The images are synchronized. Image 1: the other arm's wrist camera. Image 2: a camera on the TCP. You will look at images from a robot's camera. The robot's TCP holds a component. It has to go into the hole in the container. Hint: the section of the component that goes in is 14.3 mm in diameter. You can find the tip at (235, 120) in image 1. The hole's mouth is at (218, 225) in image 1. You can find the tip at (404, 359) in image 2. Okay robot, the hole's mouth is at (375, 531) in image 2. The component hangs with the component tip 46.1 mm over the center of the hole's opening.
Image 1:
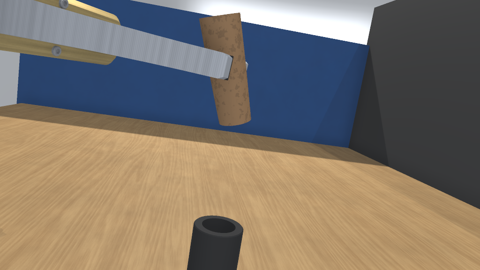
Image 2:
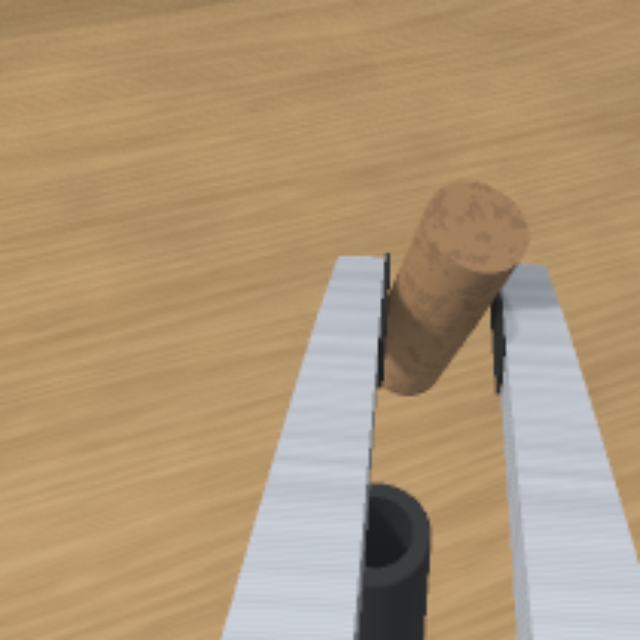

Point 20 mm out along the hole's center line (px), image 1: (225, 180)
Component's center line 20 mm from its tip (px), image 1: (227, 70)
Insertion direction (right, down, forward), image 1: [-0.16, 0.98, 0.14]
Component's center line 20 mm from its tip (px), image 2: (437, 298)
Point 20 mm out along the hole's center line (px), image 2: (376, 463)
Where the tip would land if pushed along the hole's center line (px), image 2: (396, 528)
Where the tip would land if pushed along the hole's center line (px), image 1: (217, 229)

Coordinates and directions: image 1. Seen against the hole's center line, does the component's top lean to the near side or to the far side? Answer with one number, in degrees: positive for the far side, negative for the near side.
-10.0

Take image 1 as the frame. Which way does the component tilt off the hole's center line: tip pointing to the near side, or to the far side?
Far side

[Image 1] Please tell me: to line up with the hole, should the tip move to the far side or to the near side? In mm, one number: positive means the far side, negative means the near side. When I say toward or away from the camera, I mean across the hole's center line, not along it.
4

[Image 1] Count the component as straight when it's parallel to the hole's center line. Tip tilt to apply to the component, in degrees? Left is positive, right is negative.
+16.8°

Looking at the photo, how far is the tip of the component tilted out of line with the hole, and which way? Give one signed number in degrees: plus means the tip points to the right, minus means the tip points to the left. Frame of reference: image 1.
16.8°
